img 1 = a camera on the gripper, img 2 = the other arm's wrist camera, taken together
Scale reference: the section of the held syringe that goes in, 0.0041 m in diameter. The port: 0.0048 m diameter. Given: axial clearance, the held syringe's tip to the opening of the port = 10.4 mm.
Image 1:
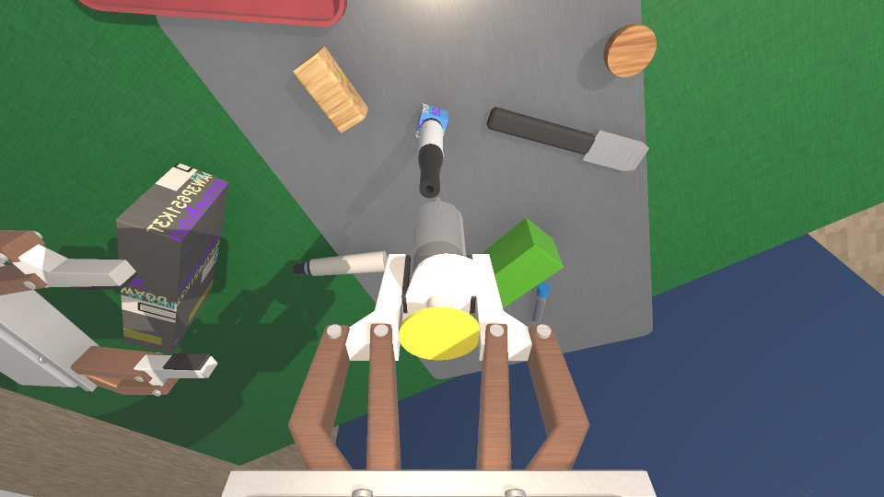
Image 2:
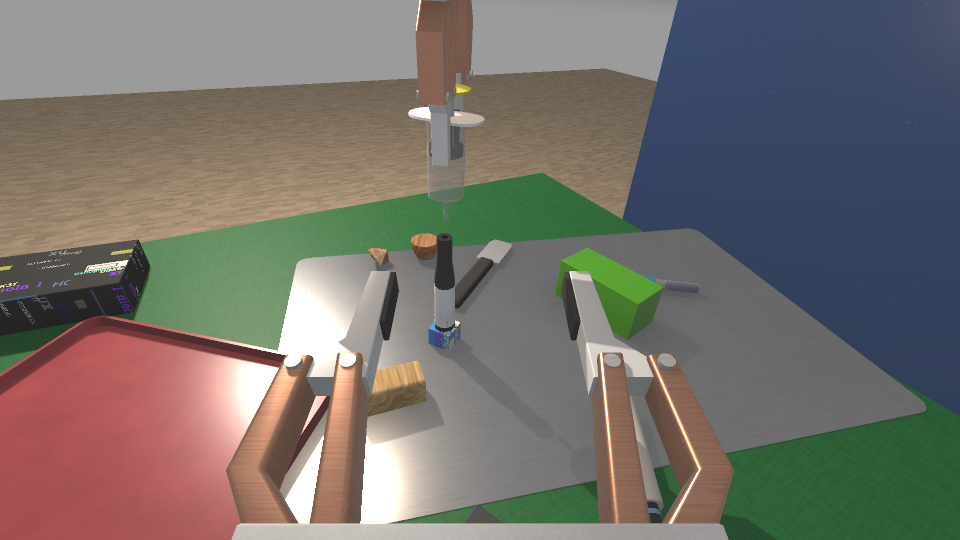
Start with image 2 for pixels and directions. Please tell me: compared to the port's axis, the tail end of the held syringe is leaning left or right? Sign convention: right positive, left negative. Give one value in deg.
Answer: 0
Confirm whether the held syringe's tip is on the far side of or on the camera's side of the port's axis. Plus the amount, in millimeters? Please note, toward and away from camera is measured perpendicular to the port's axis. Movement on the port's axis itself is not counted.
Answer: 4.1 mm to the far side
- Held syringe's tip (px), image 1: (437, 200)
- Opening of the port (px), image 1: (429, 189)
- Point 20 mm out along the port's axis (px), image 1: (429, 211)
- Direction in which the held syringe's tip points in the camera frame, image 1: [-0.01, -0.66, 0.75]
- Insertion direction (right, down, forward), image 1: [0.00, -0.66, 0.75]
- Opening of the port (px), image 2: (444, 237)
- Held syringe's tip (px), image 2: (445, 220)
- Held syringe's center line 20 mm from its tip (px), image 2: (446, 192)
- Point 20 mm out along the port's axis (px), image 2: (444, 210)
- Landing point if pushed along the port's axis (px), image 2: (445, 234)
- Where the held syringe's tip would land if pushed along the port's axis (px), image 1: (437, 189)
